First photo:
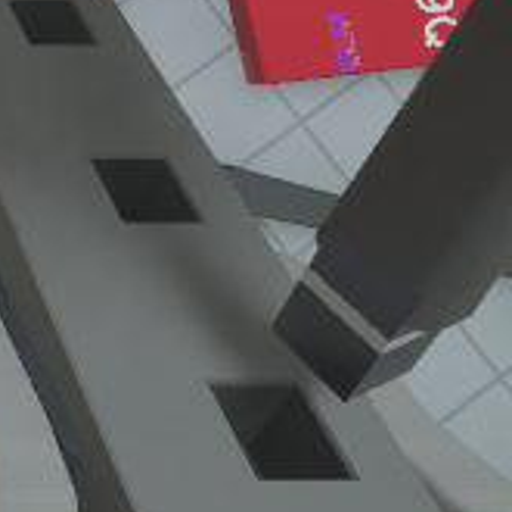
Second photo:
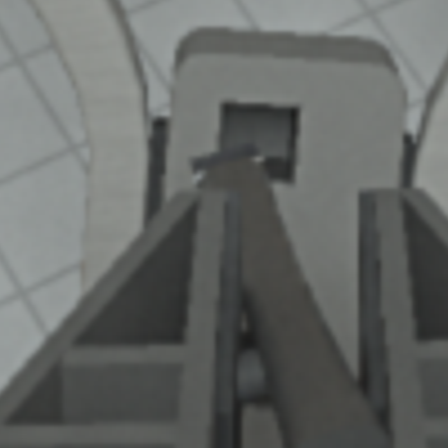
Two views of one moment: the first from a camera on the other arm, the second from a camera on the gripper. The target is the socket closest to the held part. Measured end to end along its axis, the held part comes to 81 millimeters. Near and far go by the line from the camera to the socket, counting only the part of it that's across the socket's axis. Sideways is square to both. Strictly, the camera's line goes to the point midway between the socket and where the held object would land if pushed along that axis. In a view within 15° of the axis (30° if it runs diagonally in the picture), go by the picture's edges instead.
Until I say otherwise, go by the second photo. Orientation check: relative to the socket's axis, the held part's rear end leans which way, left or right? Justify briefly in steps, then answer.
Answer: Tip at [229, 180]
50 mm back along its center line: [291, 341]
If it were straight, that would be at [233, 339]
The difference has a component of 57.4 px right
At about 14.12 px/mm, that's 57.4 / 14.12 = 4.1 mm
Its rear end leans asin(4.1 / 50) = 5° that way, so its tip points left
So: Right

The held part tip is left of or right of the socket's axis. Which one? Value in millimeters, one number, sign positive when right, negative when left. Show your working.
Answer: Tip at [229, 180], socket at [258, 143]
Gap along the axis ≈ 7.1 mm
Pushed straight in, it lands at [229, 164]
Its miss has a component of 29.1 px left
Scale that way ≈ 10.55 px/mm
Offset = 29.1 / 10.55 = 2.8 mm
So: -2.8

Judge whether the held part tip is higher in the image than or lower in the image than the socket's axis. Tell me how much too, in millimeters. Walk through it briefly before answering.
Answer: Tip at [229, 180], socket at [258, 143]
Gap along the axis ≈ 7.1 mm
Pushed straight in, it lands at [229, 164]
Its miss has a component of 20.5 px down in the image
Scale that way ≈ 10.36 px/mm
Offset = 20.5 / 10.36 = 2.0 mm
So: Lower, 2.0 mm

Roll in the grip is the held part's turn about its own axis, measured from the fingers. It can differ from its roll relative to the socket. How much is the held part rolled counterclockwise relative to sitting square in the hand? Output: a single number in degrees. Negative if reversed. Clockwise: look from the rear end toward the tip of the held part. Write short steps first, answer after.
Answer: Across its tip, its midline runs from [197, 190] to [261, 171]
Square in the fingers, that would run from [196, 182] to [262, 179]
So it's rolled about 14° counterclockwise
So: 14

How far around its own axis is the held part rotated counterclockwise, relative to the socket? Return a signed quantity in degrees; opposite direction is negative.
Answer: 19

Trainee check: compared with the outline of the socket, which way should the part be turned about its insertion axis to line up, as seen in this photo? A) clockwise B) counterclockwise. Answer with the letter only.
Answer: A

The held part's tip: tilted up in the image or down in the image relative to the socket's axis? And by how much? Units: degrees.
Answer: 0 degrees

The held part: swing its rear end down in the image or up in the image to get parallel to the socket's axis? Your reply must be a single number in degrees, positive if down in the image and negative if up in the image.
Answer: 0
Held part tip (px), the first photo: [337, 351]
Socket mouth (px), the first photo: [280, 428]
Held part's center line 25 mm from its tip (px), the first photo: [487, 131]
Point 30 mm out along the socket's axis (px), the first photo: [487, 182]
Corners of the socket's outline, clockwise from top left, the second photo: [224, 104], [297, 109], [291, 181], [218, 177]
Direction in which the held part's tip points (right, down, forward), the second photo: [-0.17, -0.09, 0.98]
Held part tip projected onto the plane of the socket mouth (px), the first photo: [296, 399]
